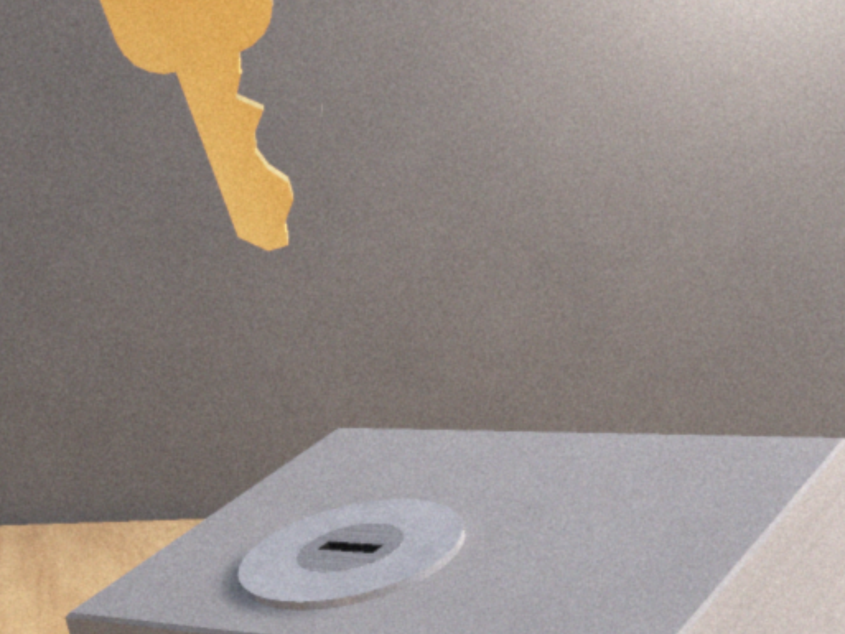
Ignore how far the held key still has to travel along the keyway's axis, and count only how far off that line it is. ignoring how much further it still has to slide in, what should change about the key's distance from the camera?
make it closer

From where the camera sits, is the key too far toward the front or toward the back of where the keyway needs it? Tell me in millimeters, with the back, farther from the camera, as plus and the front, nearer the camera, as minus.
+1.0 mm

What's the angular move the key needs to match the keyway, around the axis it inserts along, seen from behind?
33 degrees clockwise

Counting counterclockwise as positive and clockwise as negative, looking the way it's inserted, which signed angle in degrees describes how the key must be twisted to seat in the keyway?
-33°

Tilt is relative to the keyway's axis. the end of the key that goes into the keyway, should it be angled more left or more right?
left

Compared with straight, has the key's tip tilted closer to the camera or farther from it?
Farther from the camera.

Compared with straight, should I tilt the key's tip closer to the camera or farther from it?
Closer to the camera.

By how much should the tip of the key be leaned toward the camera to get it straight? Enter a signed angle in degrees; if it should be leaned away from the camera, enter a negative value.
7°
